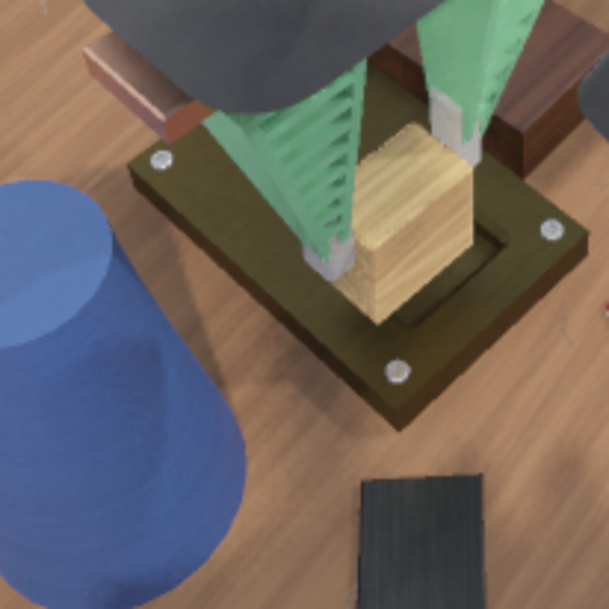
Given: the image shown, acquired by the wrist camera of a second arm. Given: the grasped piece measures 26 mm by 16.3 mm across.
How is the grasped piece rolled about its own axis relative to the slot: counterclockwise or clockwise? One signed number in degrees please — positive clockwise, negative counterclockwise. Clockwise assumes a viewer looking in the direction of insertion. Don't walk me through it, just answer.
0

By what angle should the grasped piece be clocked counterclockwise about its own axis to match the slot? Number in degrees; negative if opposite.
0

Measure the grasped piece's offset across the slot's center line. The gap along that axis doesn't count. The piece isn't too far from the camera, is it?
No, it isn't.

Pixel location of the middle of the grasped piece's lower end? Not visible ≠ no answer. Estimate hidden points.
(398, 259)

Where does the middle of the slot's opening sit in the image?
(428, 255)

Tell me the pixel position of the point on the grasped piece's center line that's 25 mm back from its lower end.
(393, 184)

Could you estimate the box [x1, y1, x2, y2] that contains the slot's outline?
[351, 192, 504, 323]

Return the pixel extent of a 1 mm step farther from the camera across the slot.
4.1

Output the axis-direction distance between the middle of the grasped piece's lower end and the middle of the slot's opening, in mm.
8 mm

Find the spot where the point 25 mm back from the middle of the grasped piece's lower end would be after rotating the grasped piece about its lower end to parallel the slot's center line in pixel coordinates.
(389, 185)
